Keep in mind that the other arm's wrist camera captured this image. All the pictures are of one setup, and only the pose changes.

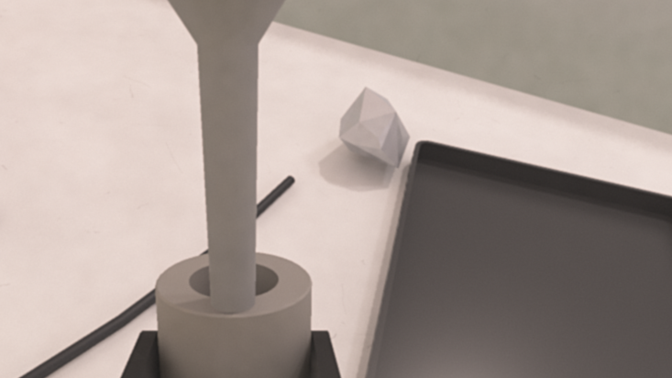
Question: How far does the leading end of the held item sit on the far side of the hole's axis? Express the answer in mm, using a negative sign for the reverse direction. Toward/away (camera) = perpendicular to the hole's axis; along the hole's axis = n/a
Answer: -10.5

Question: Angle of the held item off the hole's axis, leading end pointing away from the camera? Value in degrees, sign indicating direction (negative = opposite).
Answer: 0

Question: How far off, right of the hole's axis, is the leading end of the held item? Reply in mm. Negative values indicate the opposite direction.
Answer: -0.2
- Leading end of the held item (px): x=233, y=302
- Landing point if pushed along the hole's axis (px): x=233, y=303
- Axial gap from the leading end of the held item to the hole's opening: 0.1 mm

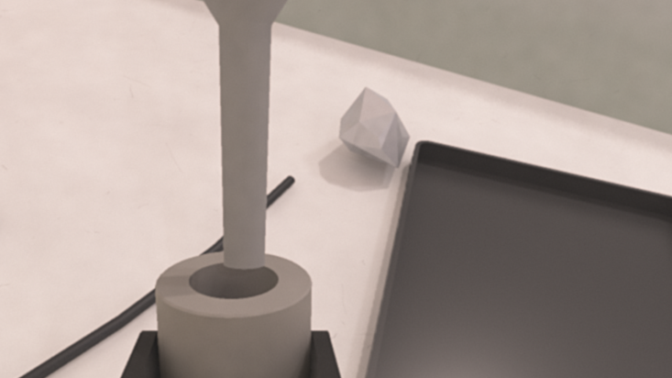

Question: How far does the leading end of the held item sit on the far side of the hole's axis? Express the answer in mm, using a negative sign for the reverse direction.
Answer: -0.1

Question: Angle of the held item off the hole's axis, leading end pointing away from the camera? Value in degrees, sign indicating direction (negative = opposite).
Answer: -9

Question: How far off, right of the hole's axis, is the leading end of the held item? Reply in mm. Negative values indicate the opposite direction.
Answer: 2.1
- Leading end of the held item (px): x=244, y=264
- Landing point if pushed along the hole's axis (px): x=244, y=279
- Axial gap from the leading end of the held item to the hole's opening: 3.2 mm

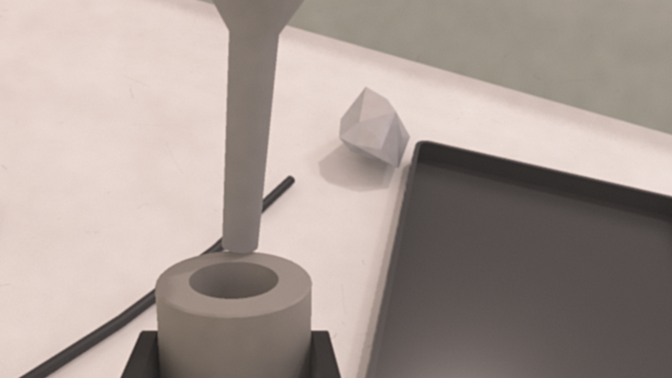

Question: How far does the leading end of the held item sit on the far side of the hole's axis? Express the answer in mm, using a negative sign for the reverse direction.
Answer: 15.3

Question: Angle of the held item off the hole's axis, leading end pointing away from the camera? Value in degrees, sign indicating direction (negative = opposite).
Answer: 2

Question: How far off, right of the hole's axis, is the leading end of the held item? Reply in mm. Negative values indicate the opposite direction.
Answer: 1.4
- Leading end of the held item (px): x=240, y=245
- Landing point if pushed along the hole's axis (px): x=240, y=250
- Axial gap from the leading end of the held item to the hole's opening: 1.1 mm

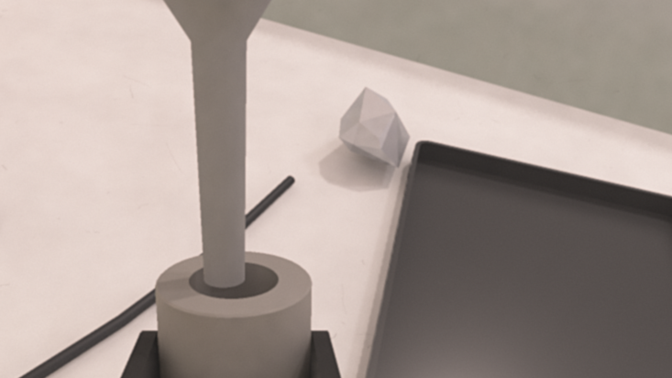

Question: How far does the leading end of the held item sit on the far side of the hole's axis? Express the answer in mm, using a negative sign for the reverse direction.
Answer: -0.1

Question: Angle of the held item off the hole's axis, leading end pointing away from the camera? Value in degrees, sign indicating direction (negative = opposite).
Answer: 0

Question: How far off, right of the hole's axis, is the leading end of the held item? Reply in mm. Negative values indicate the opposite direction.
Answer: -1.8
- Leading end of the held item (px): x=224, y=278
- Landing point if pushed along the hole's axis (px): x=224, y=279
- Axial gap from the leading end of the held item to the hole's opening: 0.1 mm

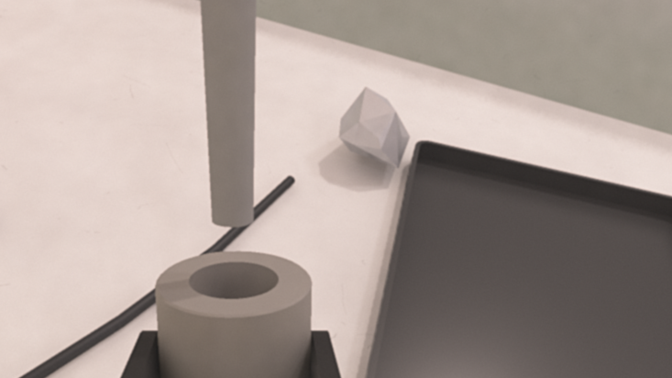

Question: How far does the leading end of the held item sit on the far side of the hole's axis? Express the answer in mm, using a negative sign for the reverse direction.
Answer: 0.0

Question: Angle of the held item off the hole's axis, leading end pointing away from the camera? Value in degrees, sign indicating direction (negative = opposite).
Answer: 0

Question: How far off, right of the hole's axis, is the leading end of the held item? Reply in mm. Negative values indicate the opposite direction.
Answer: 0.0
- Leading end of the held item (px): x=232, y=220
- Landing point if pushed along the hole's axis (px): x=233, y=279
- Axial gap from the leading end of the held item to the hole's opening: 12.3 mm
